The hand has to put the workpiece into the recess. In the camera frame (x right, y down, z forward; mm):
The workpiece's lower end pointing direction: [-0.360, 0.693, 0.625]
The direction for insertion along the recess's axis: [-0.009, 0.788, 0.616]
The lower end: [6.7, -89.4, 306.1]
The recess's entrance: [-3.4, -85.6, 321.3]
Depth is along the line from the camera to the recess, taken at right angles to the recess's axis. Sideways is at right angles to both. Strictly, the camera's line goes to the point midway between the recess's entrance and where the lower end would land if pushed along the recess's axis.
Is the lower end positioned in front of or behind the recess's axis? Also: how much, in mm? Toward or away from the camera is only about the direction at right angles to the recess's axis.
9.6 mm in front

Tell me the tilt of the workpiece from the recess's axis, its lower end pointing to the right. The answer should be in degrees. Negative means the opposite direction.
-20.6

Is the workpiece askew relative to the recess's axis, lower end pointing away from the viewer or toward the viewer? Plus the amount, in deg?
3.8 degrees away

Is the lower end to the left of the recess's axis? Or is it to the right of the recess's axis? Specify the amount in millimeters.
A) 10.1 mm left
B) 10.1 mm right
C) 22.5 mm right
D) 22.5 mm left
B
